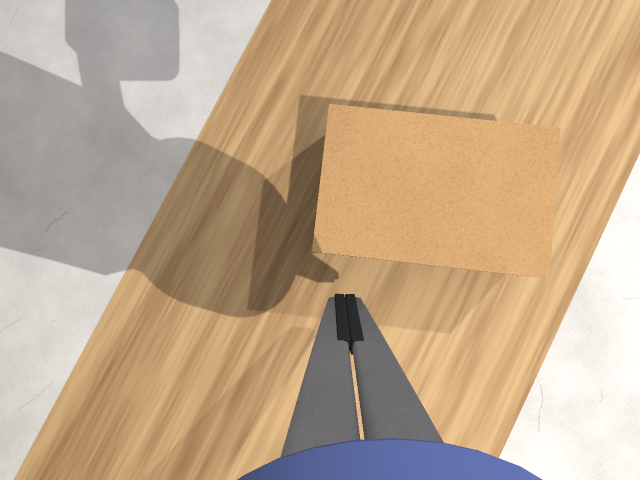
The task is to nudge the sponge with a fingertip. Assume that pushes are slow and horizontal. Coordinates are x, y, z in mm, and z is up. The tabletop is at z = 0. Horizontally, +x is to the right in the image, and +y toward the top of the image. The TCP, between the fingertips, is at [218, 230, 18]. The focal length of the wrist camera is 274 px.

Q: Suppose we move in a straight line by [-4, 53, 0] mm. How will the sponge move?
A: It slides, and turns clockwise by about 25° (seen from above).

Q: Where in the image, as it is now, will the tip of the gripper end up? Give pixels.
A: [335, 193]

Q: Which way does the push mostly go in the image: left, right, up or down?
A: up

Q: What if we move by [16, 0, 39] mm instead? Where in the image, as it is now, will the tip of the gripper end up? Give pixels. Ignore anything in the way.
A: [399, 318]
